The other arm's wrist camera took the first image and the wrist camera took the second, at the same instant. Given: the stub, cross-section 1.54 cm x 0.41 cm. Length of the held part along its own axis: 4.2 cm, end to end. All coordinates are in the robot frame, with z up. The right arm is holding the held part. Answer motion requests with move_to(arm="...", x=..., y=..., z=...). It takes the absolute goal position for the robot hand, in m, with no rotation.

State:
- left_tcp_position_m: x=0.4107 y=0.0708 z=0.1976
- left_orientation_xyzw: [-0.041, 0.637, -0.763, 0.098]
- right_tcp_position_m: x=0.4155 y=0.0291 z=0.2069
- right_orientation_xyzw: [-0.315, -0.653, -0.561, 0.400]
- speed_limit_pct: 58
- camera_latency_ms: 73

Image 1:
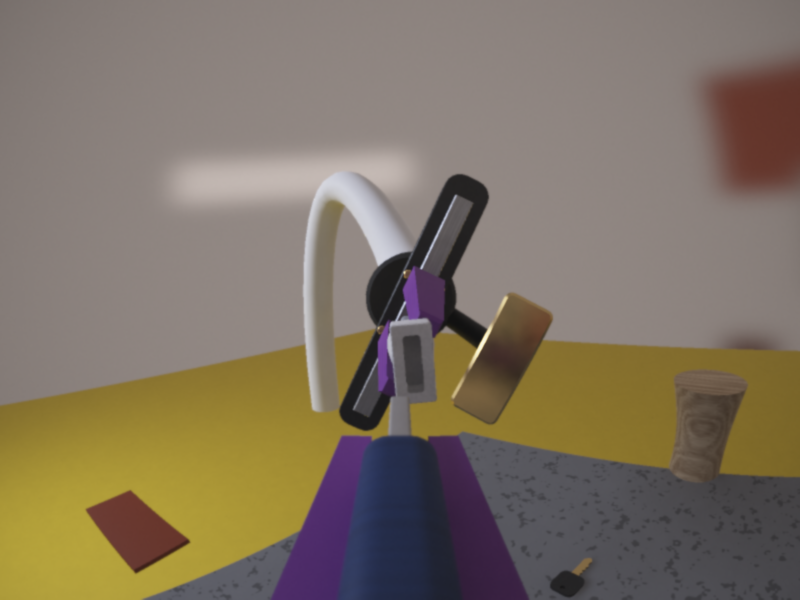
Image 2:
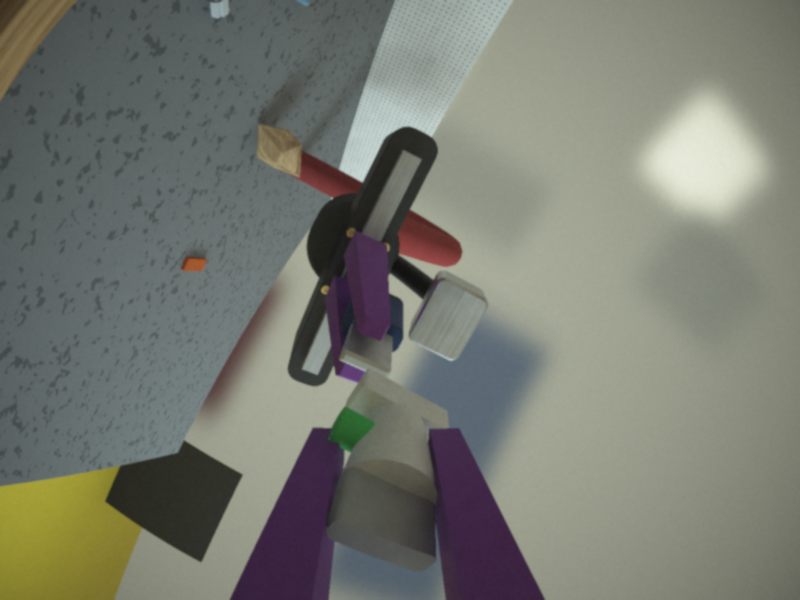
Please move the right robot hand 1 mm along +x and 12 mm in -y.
move_to(arm="right", x=0.4165, y=0.0171, z=0.2069)
